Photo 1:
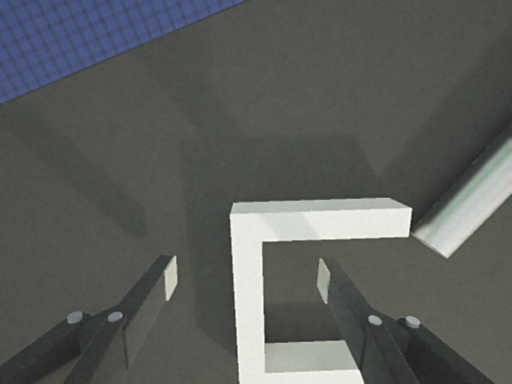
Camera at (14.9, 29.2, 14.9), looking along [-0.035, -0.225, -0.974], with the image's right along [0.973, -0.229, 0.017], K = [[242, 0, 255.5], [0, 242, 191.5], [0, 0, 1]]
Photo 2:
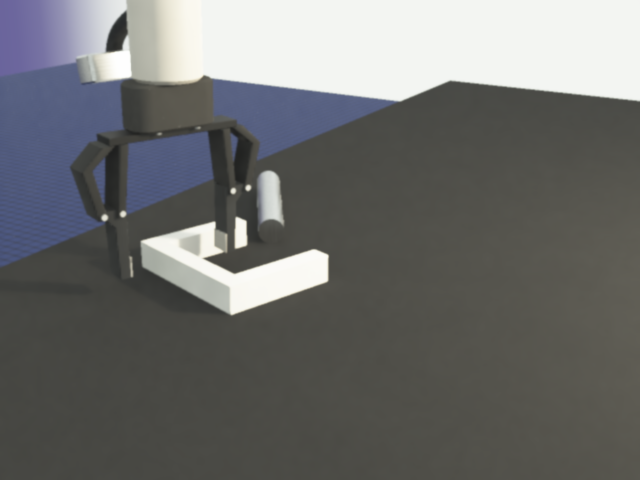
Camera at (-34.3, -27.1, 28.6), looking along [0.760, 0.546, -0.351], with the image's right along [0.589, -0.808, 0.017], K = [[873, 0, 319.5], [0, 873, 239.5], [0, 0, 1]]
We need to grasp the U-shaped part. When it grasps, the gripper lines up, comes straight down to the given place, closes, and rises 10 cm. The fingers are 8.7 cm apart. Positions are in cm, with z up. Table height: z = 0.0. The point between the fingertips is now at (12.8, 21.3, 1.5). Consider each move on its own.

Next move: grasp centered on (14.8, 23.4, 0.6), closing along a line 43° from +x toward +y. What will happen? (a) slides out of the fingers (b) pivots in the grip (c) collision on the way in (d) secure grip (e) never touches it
c

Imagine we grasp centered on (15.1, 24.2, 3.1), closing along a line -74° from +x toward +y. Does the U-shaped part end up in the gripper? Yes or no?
No

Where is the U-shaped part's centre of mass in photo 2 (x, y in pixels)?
(220, 264)

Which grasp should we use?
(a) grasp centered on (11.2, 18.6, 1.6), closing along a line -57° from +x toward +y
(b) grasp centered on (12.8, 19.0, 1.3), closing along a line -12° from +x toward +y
(b)

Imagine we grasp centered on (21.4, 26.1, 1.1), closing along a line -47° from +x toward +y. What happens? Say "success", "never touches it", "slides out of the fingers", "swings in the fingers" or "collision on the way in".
collision on the way in

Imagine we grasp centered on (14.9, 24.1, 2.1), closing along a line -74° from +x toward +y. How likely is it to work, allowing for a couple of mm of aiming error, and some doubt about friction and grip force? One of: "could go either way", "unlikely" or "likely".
could go either way
